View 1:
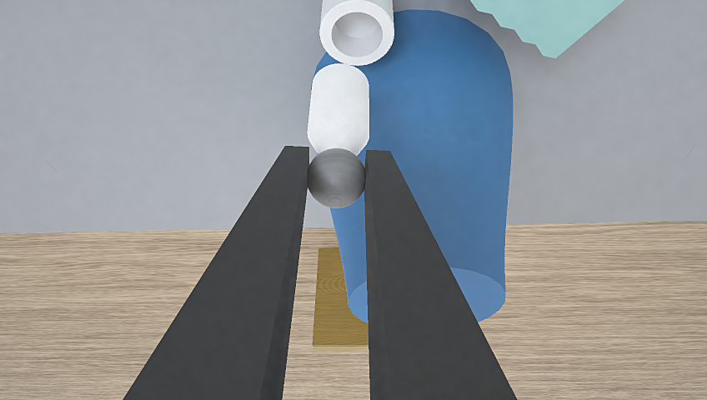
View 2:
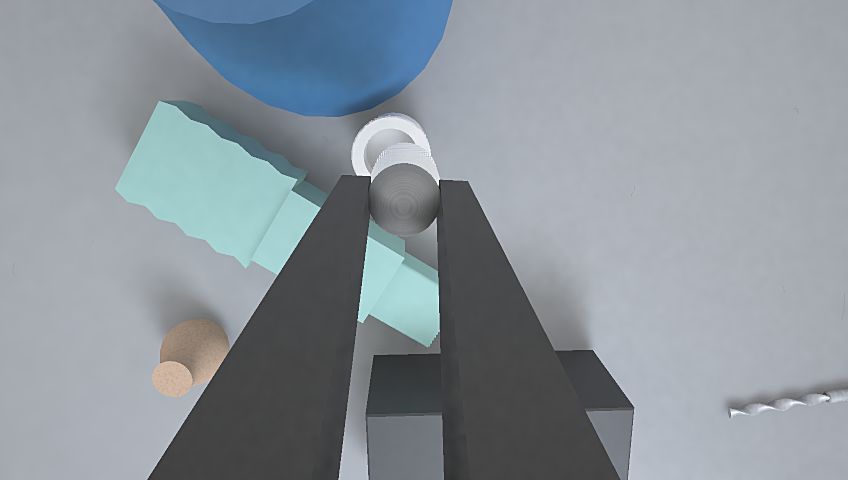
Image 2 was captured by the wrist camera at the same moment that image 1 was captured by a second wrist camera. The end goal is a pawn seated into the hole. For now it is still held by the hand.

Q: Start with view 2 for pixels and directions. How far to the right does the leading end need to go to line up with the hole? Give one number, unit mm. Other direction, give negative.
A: -4.2
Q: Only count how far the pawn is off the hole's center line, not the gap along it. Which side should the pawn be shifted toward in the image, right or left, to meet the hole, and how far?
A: Left, 4.2 mm
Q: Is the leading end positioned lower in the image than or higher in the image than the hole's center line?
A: Lower
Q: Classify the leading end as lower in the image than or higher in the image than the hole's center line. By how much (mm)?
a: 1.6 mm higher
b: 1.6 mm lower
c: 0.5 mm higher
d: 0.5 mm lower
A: b
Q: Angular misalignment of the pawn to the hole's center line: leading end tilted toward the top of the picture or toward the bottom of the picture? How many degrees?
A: Up, 1°
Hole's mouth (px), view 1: [357, 35]
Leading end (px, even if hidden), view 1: [340, 86]
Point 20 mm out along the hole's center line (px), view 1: [356, 78]
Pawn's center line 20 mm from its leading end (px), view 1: [338, 139]
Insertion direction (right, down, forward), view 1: [0.01, -0.81, 0.59]
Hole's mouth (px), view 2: [391, 156]
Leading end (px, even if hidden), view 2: [405, 174]
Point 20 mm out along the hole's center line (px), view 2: [388, 164]
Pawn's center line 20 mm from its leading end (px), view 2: [404, 188]
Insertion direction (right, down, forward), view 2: [-0.02, -0.25, 0.97]
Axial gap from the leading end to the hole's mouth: 25.1 mm
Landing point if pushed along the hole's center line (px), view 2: [405, 162]
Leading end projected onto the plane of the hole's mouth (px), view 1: [343, 30]
